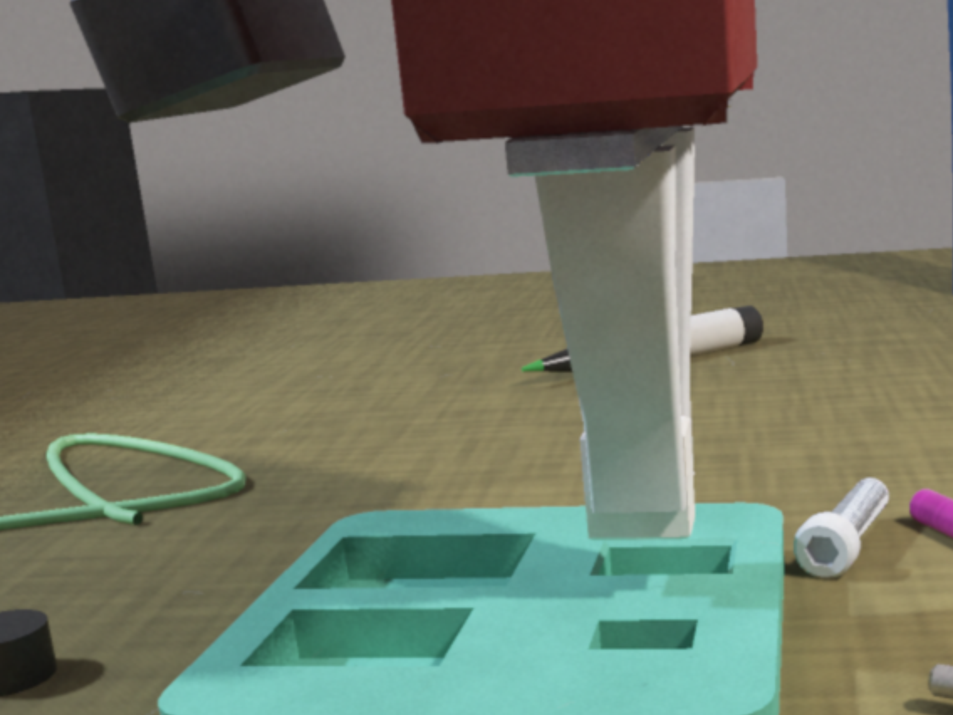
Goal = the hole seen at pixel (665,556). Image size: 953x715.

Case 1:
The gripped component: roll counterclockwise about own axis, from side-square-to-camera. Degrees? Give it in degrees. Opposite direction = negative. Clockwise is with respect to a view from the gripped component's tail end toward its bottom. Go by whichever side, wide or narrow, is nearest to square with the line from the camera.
-8
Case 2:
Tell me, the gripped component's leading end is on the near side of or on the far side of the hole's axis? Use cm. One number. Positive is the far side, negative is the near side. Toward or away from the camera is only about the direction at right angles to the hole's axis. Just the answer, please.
-1.84
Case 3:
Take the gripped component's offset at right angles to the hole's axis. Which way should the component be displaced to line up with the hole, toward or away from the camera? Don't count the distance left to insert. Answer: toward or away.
away
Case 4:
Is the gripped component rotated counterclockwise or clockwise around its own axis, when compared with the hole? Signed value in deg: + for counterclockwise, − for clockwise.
0
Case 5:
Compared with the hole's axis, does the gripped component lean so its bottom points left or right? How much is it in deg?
0°
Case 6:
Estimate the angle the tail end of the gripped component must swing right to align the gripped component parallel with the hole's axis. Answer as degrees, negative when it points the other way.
0
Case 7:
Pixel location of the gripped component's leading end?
(642, 530)
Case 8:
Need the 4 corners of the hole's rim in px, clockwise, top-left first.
(608, 541), (731, 539), (726, 571), (596, 573)
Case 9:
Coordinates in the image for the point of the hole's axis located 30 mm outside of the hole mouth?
(658, 435)
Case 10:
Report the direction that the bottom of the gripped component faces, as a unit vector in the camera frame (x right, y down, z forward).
[0.07, 0.95, 0.31]
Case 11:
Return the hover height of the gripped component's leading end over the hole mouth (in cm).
1.32 cm
